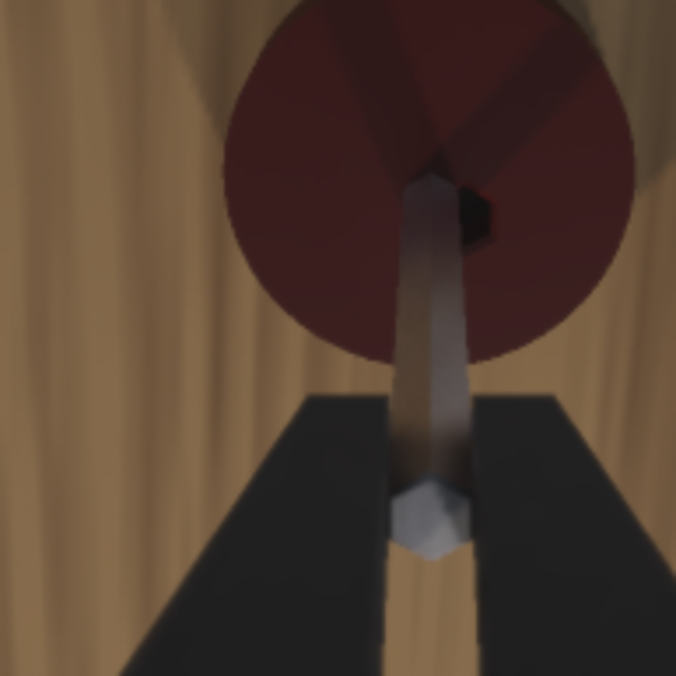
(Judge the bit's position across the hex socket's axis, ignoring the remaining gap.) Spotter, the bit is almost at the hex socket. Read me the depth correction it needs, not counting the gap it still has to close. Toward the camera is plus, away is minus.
-2.7 mm
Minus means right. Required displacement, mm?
-4.2 mm
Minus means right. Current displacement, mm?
4.2 mm
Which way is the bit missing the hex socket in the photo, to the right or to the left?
It's missing it to the left.
